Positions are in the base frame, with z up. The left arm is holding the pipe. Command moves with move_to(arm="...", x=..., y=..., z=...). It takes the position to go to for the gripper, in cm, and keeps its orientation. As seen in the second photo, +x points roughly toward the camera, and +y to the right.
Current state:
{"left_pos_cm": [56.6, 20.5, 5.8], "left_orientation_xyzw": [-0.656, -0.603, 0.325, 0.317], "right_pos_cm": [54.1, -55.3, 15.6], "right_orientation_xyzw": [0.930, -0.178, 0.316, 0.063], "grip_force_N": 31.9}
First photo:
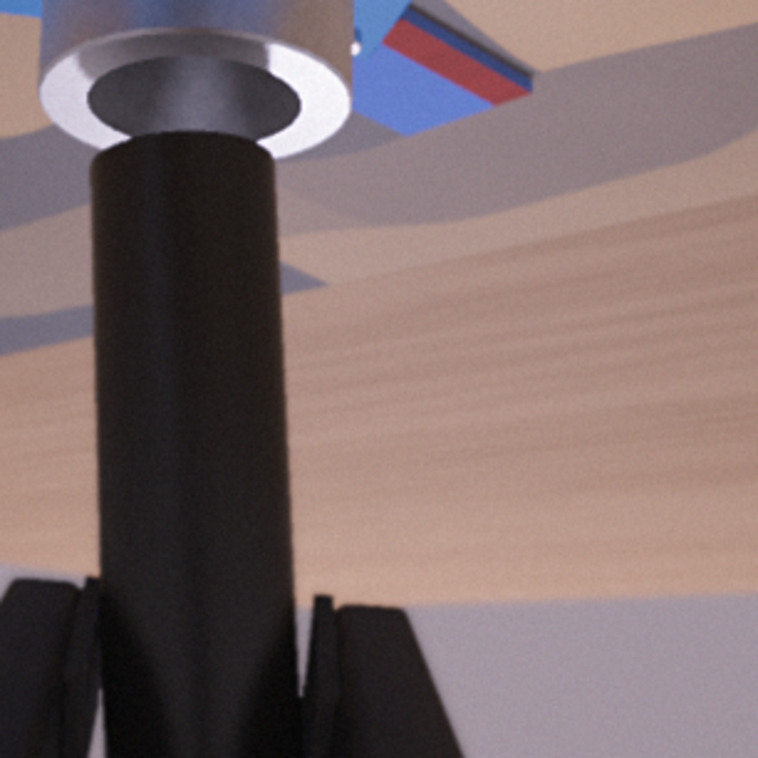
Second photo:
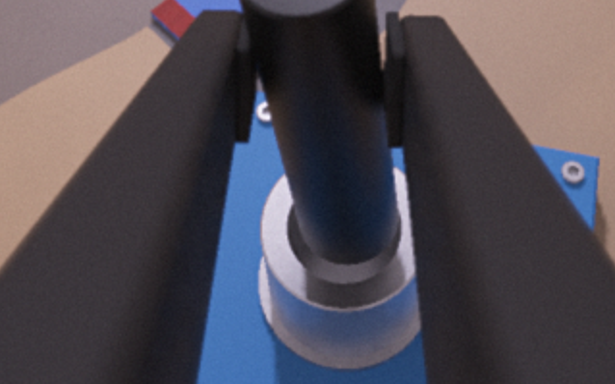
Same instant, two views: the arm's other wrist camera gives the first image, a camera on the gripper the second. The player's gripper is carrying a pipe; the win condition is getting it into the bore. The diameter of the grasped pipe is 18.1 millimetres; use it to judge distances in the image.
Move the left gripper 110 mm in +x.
move_to(arm="left", x=67.6, y=20.5, z=5.8)
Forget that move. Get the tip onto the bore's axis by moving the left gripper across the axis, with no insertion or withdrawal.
move_to(arm="left", x=56.5, y=20.4, z=5.8)
